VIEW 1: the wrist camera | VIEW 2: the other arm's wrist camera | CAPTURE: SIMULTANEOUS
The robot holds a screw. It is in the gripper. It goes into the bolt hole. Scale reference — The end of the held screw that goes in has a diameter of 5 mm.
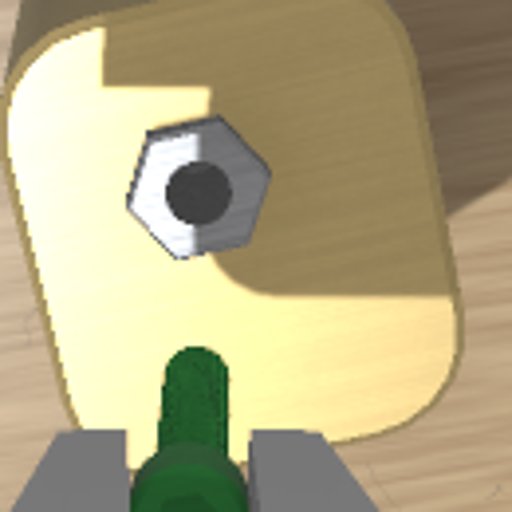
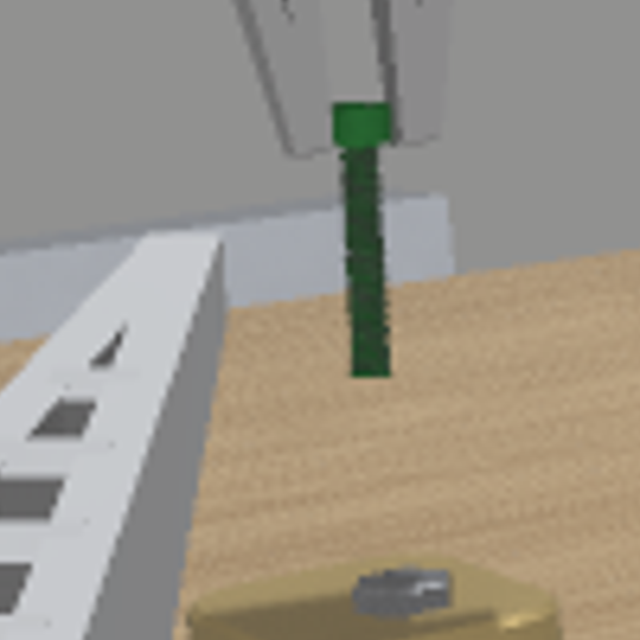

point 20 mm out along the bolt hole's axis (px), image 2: (383, 401)
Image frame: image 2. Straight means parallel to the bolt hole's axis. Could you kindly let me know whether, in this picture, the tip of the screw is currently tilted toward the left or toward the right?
The tip is tilted toward the left.
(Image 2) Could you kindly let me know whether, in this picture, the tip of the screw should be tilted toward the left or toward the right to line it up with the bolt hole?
The tip should be tilted toward the right.
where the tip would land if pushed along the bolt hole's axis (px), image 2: (390, 563)
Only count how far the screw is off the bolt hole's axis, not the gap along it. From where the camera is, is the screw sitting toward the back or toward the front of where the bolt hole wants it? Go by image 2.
back
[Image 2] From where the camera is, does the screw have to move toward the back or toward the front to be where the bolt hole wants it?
front
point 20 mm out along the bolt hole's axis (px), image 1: (206, 259)
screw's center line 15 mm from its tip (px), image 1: (192, 442)
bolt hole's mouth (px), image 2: (401, 578)
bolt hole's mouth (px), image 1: (198, 193)
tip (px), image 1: (196, 376)
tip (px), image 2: (371, 375)
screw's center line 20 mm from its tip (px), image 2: (362, 198)
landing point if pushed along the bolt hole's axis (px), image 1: (188, 294)
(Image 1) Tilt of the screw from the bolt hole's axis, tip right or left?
right
